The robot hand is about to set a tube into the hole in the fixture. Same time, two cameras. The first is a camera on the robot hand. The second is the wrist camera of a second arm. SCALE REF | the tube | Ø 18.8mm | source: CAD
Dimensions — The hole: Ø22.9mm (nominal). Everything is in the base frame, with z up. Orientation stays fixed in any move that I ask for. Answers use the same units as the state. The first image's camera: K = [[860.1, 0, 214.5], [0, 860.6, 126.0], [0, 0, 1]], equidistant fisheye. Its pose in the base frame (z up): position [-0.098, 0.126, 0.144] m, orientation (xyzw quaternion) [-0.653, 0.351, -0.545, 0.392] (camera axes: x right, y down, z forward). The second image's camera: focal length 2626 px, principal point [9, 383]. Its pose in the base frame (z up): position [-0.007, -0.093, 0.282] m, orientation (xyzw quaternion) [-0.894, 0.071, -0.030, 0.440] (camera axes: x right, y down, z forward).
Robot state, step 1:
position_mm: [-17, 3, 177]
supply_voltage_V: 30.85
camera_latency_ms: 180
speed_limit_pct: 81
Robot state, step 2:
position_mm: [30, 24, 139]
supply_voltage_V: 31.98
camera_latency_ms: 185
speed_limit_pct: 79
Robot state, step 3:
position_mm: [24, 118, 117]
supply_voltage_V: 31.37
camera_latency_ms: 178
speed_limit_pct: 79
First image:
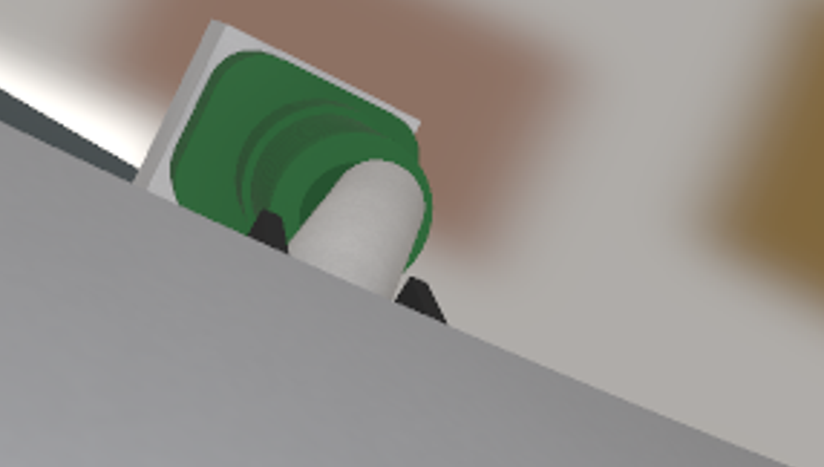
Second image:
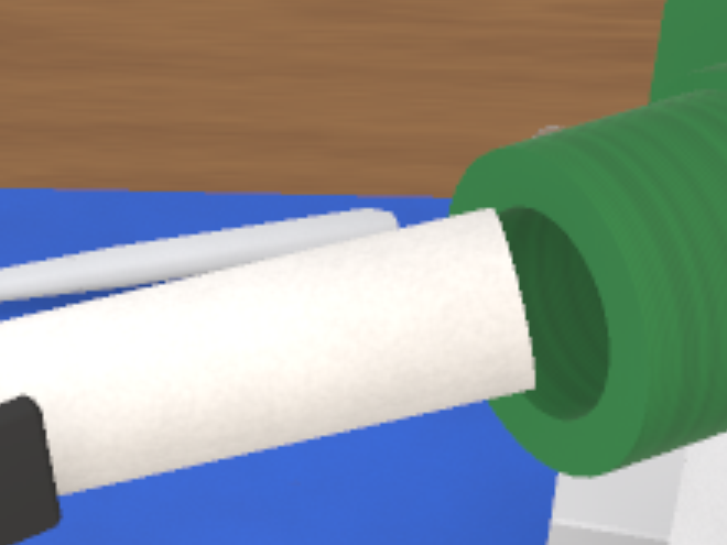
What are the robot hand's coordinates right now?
[24, 118, 117]
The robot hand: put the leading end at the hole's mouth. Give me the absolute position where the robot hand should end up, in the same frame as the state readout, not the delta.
[29, 121, 112]
